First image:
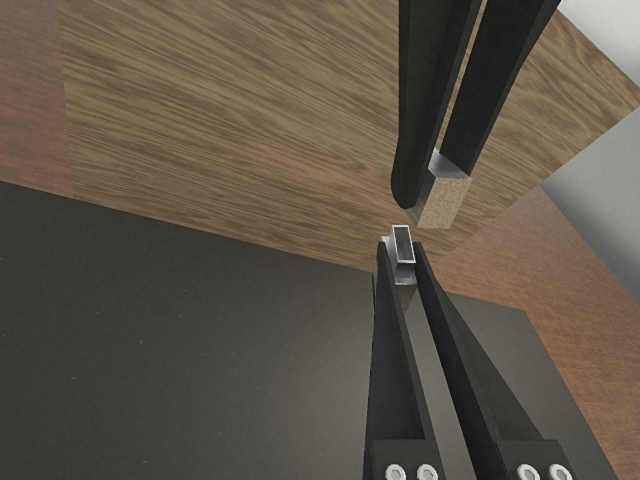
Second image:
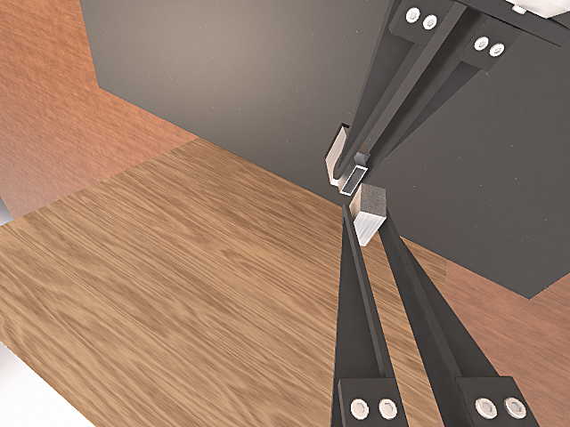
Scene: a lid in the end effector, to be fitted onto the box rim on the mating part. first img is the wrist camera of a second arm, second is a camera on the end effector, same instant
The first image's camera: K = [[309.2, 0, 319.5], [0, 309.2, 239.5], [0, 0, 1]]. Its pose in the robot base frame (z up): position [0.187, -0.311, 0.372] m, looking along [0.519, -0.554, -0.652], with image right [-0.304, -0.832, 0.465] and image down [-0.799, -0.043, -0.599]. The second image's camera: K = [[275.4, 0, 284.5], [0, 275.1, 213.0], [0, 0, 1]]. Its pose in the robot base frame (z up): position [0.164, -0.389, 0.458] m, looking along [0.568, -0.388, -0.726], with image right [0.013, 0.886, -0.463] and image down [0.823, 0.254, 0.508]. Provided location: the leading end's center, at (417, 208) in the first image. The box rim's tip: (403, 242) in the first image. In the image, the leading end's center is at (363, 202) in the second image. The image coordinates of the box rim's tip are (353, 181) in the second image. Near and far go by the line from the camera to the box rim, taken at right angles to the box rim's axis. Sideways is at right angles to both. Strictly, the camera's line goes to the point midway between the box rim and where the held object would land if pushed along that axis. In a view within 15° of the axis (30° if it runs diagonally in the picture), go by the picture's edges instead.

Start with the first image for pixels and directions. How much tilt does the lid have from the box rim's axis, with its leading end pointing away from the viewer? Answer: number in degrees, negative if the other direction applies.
-15
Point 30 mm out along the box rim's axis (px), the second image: (362, 210)
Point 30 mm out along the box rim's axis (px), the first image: (418, 195)
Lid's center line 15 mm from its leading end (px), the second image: (363, 222)
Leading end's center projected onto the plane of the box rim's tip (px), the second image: (355, 177)
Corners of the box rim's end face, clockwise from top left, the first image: (392, 224), (408, 225), (415, 263), (397, 262)
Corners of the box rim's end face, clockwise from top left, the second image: (356, 164), (367, 168), (350, 195), (339, 192)
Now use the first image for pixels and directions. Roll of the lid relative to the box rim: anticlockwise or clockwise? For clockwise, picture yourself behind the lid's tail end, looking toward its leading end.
Anticlockwise
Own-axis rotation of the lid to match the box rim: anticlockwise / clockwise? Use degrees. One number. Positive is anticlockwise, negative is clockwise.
-10
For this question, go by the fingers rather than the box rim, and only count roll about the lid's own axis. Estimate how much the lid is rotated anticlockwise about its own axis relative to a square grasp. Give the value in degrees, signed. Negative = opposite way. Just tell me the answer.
-10
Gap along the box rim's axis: 25.7 mm
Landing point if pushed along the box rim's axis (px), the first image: (404, 248)
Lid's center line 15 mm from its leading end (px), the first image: (430, 174)
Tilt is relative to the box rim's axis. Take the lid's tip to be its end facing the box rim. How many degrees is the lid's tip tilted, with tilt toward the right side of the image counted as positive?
-3°
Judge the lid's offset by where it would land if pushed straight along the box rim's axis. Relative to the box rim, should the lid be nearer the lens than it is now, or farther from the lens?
Farther
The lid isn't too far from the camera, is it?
No, it isn't.
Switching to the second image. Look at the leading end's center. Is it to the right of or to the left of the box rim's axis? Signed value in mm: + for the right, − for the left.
+2.1
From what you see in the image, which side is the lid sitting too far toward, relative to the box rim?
The right
